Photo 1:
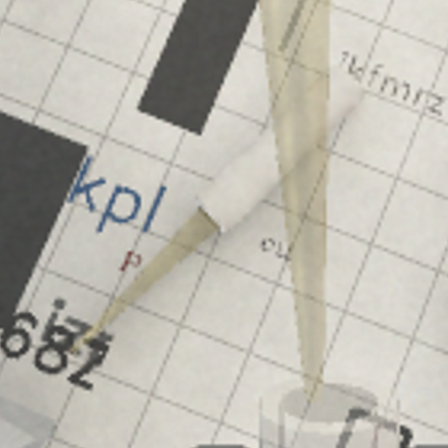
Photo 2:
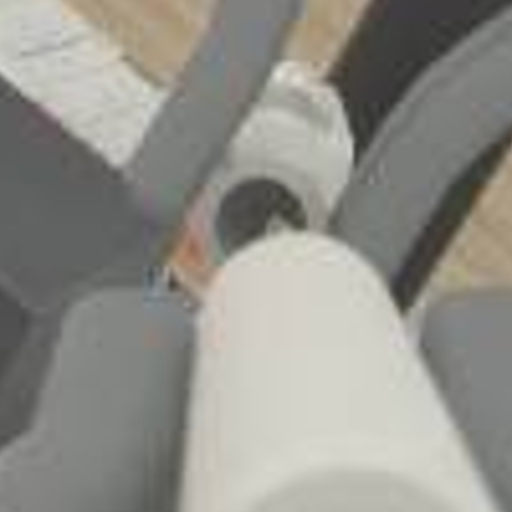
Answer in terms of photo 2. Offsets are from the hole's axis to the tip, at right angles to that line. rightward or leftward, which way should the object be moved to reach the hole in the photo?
leftward

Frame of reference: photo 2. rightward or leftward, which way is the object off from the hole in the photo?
rightward

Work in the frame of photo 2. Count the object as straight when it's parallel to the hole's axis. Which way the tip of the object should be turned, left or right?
It should be turned to the right.

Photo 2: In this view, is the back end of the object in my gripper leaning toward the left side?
No
